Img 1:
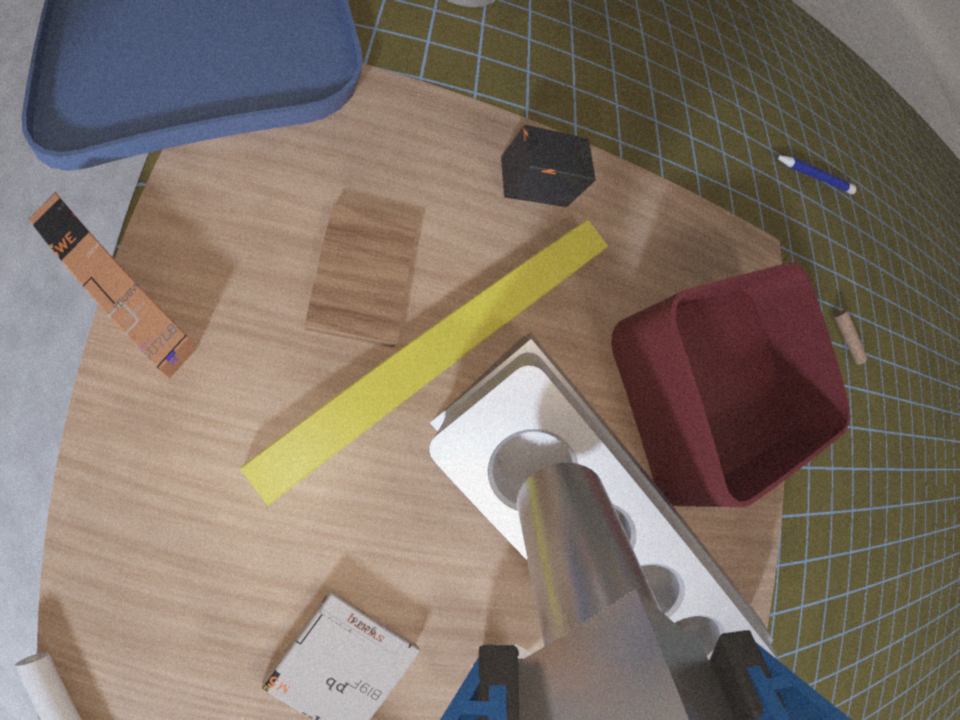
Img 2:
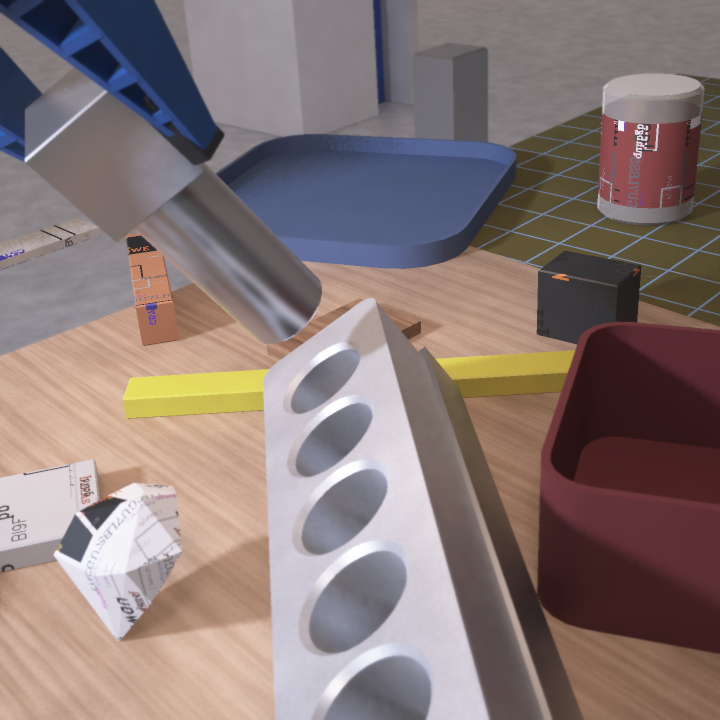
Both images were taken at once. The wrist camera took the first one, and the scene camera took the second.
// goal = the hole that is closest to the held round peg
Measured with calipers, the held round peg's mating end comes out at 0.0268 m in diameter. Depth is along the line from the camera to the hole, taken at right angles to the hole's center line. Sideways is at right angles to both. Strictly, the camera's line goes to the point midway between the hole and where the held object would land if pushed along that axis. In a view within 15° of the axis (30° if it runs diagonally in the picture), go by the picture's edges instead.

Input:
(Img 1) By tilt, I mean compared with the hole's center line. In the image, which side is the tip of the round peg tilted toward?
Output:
Left
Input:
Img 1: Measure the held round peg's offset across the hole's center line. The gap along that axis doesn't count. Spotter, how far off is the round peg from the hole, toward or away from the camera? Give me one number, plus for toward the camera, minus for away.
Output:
+2 mm
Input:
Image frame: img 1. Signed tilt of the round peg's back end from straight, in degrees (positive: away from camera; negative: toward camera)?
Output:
+11.2°
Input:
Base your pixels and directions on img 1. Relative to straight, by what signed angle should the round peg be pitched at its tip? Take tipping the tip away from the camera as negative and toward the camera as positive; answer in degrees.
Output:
-11.2°
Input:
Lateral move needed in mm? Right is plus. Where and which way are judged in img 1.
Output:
-8 mm
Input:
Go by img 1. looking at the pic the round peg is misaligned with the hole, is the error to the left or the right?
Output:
to the right
